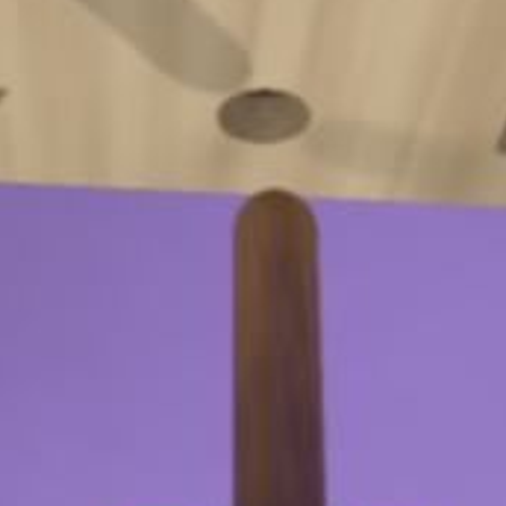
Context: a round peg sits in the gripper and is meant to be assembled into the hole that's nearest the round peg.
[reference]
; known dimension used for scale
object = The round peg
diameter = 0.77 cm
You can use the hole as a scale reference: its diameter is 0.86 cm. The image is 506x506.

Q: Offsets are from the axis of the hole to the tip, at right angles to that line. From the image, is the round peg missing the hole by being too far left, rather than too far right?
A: No
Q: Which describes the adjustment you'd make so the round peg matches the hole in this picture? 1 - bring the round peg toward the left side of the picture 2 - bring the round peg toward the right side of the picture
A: 1
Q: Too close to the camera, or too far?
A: Too far.
